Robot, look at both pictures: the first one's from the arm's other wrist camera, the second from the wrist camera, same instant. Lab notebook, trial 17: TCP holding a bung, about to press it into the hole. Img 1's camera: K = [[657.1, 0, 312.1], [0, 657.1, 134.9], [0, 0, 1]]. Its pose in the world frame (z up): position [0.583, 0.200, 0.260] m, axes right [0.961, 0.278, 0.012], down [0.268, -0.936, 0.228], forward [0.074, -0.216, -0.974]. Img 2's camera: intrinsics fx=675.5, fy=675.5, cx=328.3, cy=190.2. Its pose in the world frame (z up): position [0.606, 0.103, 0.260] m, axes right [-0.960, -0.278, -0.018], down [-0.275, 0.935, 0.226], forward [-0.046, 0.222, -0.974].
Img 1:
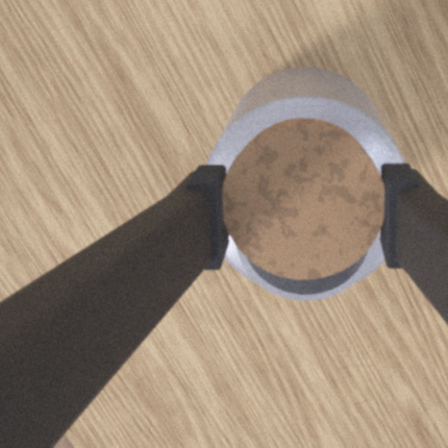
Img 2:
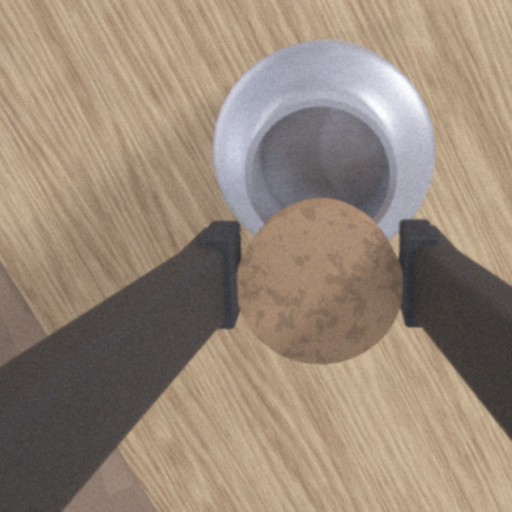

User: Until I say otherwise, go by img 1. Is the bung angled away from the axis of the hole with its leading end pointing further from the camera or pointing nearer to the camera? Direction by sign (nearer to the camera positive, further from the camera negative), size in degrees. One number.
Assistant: -0.1

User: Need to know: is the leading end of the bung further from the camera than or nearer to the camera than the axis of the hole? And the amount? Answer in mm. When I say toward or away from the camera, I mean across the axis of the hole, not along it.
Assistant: 18 mm nearer

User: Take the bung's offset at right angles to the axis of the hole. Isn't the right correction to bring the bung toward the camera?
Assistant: No
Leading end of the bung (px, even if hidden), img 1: (304, 174)
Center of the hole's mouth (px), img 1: (306, 235)
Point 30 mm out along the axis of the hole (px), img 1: (306, 286)
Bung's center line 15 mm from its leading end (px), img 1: (303, 193)
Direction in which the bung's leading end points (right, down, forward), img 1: [0.00, -0.23, 0.97]
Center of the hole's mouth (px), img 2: (320, 175)
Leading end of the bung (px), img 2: (321, 254)
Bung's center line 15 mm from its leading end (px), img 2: (320, 276)
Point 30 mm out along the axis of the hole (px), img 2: (316, 206)
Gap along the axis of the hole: 6 mm
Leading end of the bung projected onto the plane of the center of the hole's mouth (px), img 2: (321, 247)
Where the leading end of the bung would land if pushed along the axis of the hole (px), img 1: (304, 168)

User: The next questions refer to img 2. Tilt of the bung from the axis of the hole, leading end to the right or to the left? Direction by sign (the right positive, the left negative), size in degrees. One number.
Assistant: -0.8

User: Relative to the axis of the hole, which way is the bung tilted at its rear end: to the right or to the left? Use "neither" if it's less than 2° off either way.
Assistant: neither
